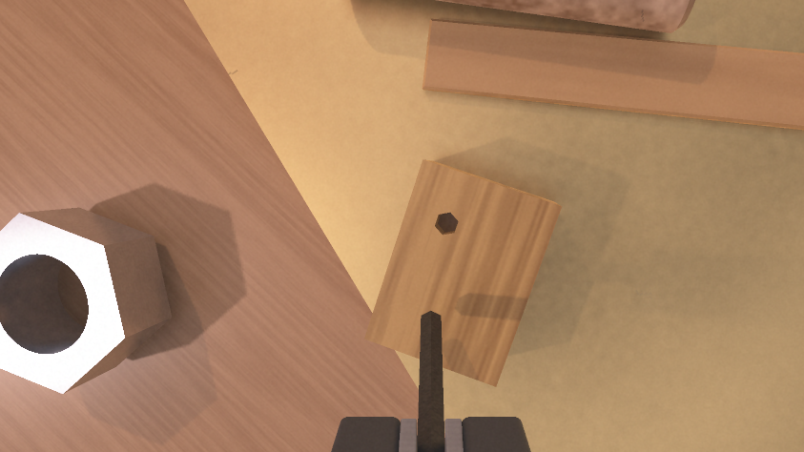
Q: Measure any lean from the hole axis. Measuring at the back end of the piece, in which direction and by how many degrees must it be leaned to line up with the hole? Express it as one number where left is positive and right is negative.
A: +7°
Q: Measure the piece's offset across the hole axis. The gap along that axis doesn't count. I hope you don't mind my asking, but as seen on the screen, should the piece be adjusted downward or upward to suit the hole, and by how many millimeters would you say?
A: Upward, 19.4 mm
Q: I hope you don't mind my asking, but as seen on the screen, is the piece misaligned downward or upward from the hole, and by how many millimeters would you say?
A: Downward, 19.4 mm
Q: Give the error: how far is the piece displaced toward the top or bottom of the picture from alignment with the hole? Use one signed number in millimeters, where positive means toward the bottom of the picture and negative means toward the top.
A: +19.4 mm
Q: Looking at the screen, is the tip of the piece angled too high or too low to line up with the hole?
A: Too high
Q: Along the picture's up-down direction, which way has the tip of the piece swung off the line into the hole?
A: Upward
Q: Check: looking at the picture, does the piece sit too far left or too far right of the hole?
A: Too far left
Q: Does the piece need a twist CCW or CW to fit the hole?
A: It needs a 17° twist CW.
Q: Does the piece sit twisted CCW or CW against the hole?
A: It sits twisted 17° CCW.
